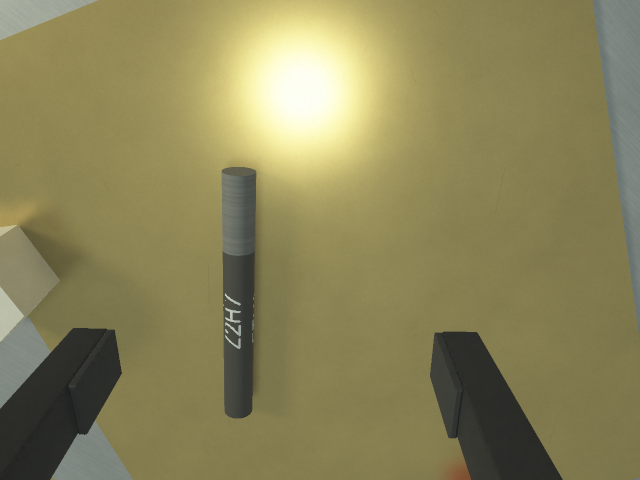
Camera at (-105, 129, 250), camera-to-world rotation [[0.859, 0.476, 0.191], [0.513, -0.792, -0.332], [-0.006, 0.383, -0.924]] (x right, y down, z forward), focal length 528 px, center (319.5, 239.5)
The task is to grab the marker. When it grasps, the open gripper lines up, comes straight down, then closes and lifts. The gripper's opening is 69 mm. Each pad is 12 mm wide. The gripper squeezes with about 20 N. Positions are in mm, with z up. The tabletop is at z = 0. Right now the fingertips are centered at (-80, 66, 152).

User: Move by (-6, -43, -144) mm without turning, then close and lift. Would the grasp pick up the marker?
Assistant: Yes.

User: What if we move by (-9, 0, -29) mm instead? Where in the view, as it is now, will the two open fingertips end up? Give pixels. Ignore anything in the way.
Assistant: (127, 275) and (385, 277)

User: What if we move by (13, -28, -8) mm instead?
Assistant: (136, 432) and (404, 435)
